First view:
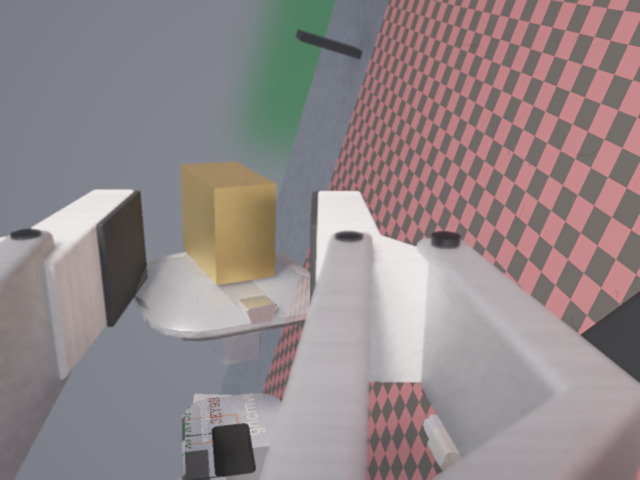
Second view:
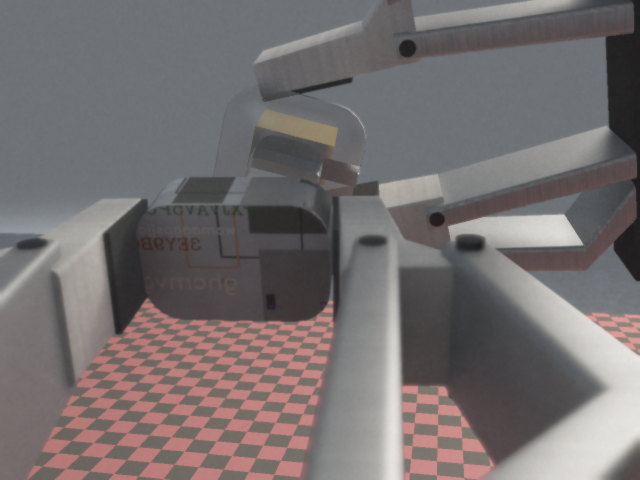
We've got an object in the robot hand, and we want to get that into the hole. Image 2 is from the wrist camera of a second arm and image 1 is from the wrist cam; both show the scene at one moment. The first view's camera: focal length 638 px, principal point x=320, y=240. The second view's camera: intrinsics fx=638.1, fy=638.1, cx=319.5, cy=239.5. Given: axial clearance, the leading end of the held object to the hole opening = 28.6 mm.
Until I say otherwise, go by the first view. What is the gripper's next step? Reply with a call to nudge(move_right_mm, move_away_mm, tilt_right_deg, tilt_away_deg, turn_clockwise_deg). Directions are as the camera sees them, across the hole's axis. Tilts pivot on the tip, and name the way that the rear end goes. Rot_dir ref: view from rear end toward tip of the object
nudge(0.0, -0.3, -2, 0, 15)
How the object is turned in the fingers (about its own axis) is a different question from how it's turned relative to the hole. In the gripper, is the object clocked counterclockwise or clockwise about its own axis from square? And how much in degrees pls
counterclockwise, 27 degrees
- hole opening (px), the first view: x=232, y=448
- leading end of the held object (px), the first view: x=228, y=343
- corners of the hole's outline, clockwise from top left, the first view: x=211, y=426, x=248, y=422, x=257, y=472, x=214, y=478
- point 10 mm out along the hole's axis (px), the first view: x=231, y=413
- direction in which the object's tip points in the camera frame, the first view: [-0.03, 0.95, 0.31]
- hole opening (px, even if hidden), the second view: x=267, y=225
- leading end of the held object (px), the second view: x=281, y=179
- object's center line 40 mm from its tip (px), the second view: x=297, y=137
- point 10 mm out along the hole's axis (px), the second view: x=273, y=208
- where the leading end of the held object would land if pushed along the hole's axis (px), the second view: x=265, y=225
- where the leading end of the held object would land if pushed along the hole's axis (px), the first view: x=232, y=447
